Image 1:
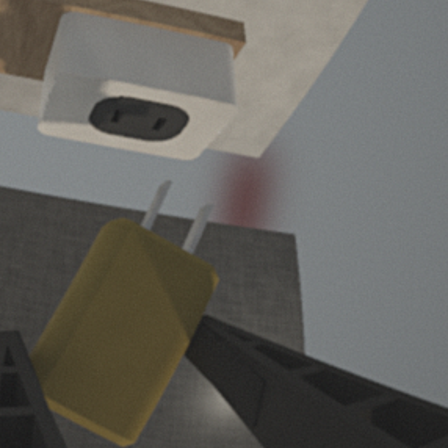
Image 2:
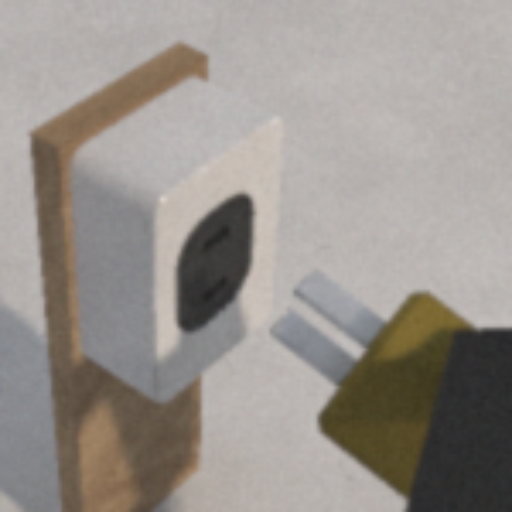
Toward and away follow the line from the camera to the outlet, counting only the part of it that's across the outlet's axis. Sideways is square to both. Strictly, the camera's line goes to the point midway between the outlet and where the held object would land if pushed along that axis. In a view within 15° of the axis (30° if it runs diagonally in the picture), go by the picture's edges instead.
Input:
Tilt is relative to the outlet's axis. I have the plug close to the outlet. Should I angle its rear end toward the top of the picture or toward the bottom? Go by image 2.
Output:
Top
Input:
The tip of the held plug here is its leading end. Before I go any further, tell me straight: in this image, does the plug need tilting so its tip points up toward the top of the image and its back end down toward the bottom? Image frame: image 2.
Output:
No
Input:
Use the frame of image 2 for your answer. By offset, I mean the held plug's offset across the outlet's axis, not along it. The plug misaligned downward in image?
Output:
No
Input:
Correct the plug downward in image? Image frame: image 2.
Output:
Yes
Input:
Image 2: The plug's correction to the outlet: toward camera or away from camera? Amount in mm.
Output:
Away from camera, 14.7 mm.
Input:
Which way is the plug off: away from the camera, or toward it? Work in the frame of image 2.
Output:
toward
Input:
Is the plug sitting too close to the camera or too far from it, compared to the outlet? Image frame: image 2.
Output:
Too close
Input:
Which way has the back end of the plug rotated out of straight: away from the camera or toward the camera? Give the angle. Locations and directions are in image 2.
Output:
Away from the camera, 20°
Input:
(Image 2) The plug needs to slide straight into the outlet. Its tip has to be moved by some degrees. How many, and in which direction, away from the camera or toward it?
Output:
20 degrees, away from the camera.
